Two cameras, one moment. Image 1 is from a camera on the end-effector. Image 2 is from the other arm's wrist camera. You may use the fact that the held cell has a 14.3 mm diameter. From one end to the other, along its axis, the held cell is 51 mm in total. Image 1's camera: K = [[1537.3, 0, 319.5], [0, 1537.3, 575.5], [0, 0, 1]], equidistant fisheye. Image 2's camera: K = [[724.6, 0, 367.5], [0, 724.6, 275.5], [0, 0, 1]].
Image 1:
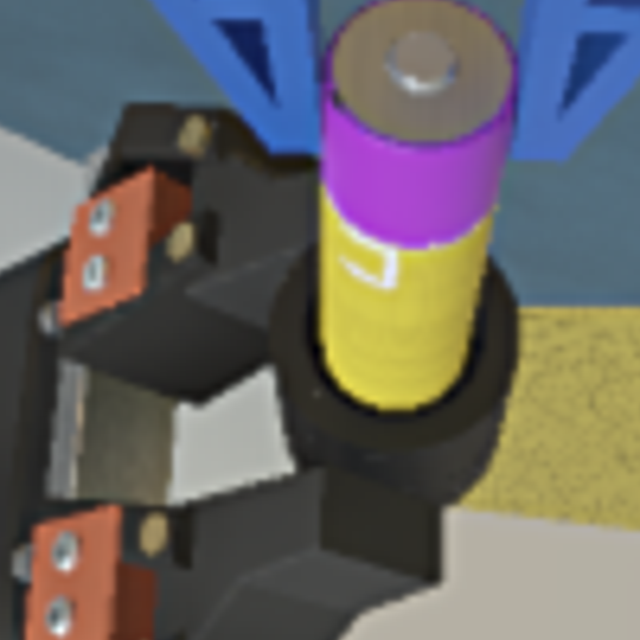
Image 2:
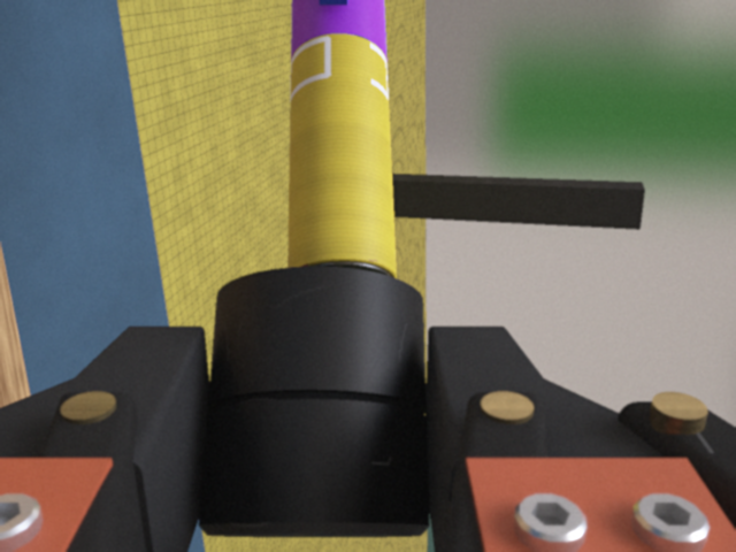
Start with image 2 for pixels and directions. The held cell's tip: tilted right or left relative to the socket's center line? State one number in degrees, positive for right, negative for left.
1.5

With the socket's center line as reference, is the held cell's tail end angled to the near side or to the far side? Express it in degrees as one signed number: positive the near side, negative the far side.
-1.4

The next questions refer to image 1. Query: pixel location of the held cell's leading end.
(395, 343)

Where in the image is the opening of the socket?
(395, 329)

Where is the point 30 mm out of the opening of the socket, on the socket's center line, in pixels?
(401, 195)

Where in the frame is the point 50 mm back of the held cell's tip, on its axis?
(422, 67)

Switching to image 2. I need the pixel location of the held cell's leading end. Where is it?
(342, 282)

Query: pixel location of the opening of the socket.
(320, 303)

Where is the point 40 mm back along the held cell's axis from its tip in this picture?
(338, 37)

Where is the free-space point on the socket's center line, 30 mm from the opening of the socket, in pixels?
(325, 106)

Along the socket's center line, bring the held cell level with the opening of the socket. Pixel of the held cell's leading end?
(341, 303)

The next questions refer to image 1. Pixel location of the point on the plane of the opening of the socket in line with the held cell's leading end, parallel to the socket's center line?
(394, 354)

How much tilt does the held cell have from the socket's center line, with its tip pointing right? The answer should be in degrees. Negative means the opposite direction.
-1.3
